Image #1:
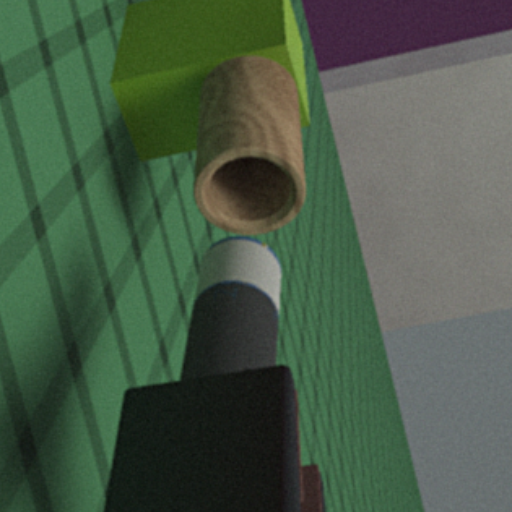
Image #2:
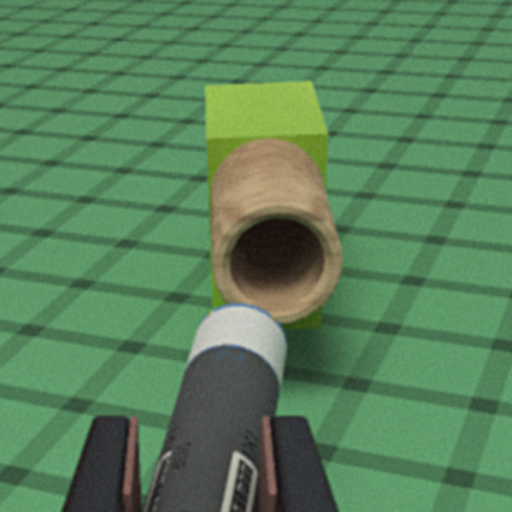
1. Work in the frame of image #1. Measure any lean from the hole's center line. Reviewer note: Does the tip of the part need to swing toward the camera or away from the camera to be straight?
The tip needs to swing 7.9° toward the camera.

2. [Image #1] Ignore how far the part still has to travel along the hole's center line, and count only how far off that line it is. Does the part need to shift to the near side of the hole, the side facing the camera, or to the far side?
far

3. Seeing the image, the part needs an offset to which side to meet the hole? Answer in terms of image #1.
The right

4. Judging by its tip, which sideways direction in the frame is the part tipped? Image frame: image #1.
Right

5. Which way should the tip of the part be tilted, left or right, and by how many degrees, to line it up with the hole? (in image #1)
Left, 3.8 degrees
